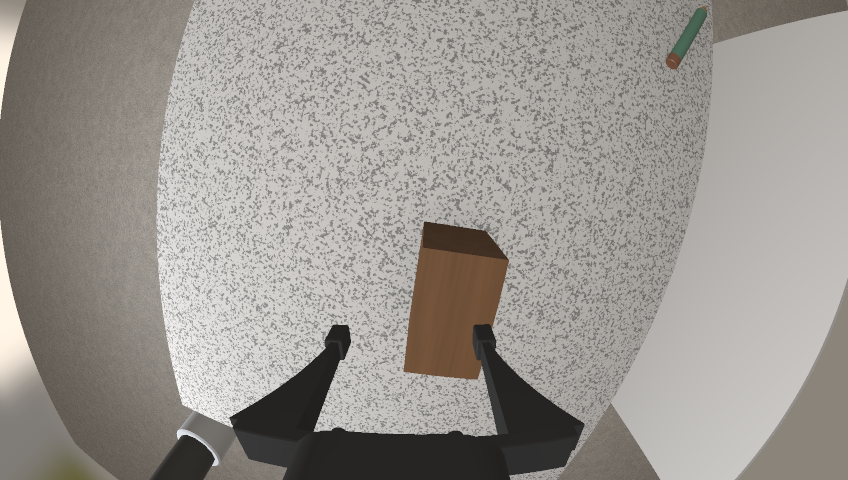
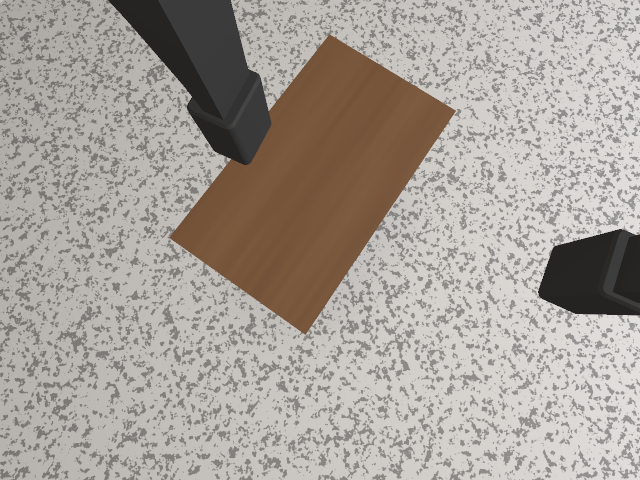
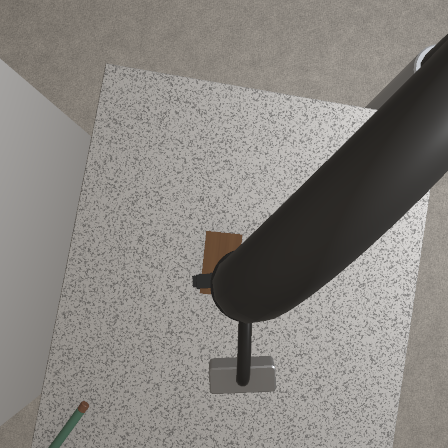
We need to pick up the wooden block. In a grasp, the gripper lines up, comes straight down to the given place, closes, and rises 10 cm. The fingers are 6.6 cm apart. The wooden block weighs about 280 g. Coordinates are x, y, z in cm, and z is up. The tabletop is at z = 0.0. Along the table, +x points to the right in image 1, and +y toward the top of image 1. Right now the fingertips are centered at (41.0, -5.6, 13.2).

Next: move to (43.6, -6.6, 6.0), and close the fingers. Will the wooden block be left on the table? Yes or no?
No

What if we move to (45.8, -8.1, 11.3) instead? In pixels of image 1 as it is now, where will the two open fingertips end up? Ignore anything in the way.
(436, 354) and (538, 349)

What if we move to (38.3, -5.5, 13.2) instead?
(304, 330) and (422, 333)

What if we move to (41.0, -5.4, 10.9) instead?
(358, 312) and (467, 312)

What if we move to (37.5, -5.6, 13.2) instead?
(291, 330) and (406, 334)

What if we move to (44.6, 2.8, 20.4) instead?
(404, 188) and (643, 192)

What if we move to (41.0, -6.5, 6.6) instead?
(370, 299) and (460, 299)

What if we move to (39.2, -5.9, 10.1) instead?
(333, 313) and (437, 314)

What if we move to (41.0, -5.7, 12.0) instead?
(354, 326) and (469, 325)
